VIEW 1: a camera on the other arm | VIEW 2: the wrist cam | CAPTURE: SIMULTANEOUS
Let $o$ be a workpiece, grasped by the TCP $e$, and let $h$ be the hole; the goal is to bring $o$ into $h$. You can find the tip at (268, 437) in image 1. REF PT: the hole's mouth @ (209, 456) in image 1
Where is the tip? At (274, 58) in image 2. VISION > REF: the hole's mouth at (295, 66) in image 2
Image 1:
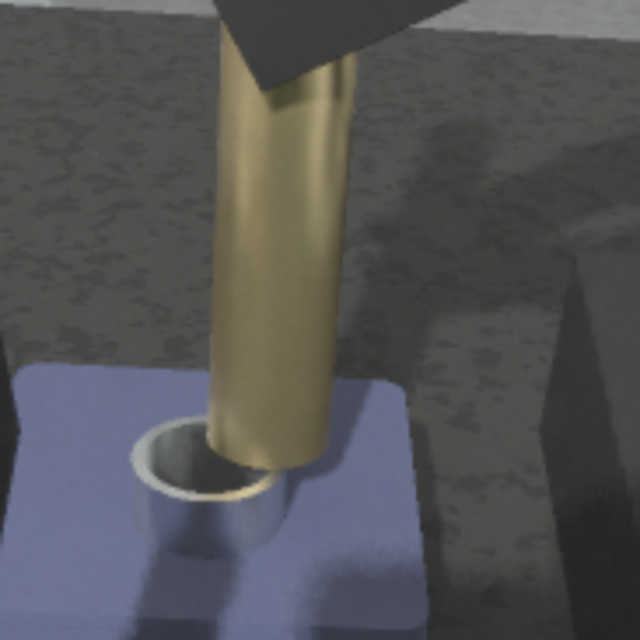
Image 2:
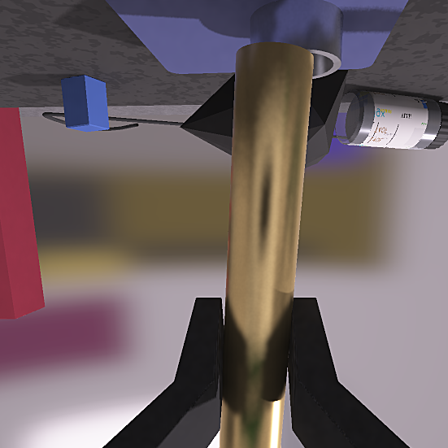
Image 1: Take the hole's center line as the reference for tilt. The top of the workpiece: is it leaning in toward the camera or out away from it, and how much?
Out away from the camera, 3.5 degrees
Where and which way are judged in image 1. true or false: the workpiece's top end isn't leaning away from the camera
false
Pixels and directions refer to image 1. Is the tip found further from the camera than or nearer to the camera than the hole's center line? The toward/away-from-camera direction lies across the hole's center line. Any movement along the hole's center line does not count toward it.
Further
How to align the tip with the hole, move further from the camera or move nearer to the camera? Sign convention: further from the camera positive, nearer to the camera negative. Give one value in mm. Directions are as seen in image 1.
-4.7
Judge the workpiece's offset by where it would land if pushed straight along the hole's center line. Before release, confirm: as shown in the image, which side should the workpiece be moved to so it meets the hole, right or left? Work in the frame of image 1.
Left
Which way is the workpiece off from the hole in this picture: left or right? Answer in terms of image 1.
right
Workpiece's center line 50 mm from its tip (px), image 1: (285, 123)
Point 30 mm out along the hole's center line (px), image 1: (214, 278)
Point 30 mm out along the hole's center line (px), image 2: (292, 187)
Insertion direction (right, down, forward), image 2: [0.00, -0.97, -0.24]
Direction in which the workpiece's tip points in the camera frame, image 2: [0.06, -0.97, -0.24]
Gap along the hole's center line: 0.7 mm
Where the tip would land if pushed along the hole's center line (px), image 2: (274, 54)
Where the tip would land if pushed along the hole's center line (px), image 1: (267, 441)
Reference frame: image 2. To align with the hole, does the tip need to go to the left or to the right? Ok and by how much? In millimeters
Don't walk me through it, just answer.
Right, 5.1 mm
